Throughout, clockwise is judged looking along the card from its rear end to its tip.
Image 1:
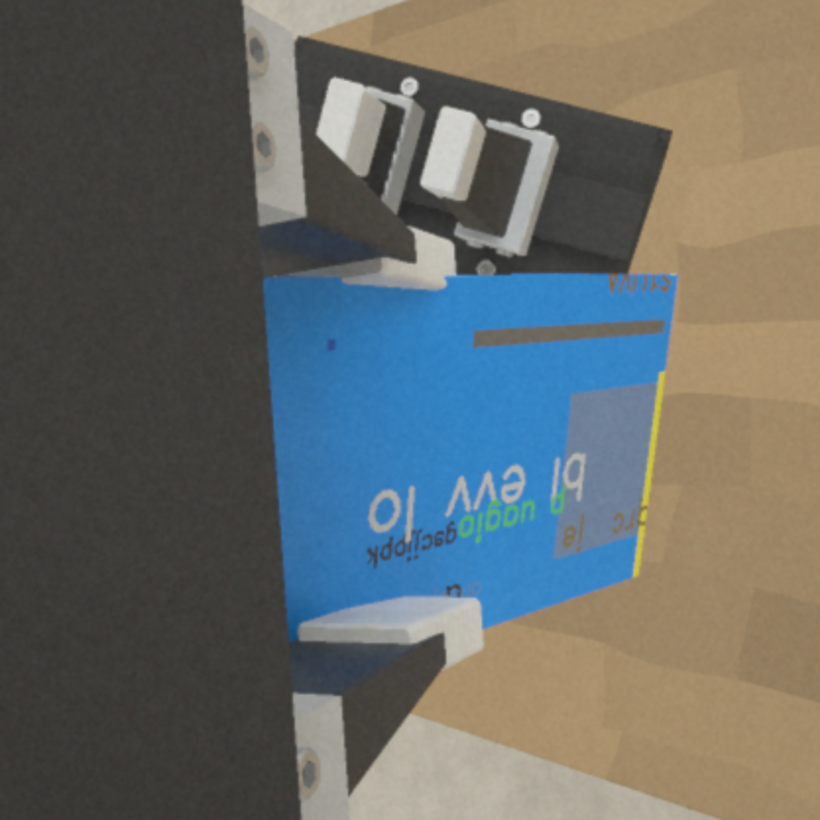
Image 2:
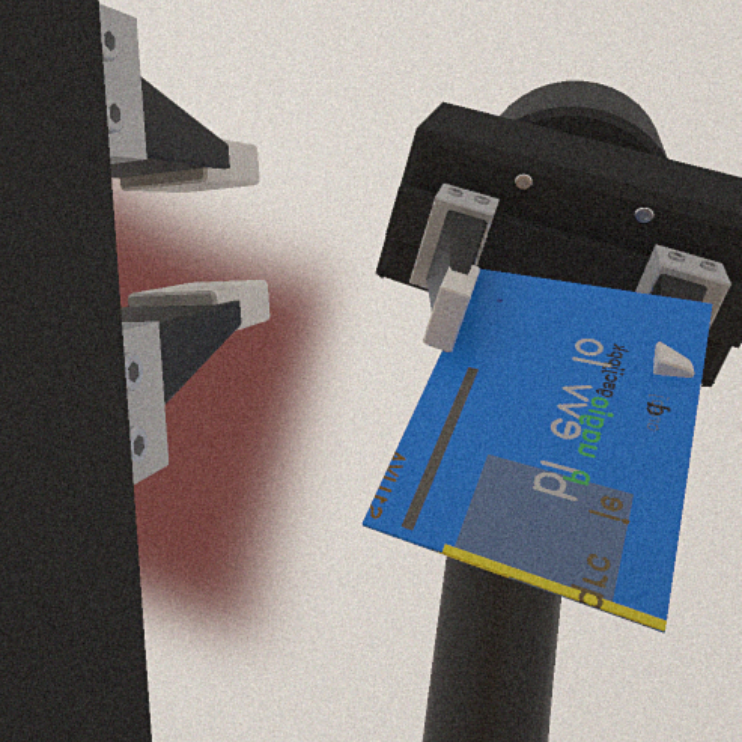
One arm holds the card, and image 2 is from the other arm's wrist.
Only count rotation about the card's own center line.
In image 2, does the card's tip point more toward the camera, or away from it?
toward
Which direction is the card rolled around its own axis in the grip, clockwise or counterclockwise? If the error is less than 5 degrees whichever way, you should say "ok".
clockwise
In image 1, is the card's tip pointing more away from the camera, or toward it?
away
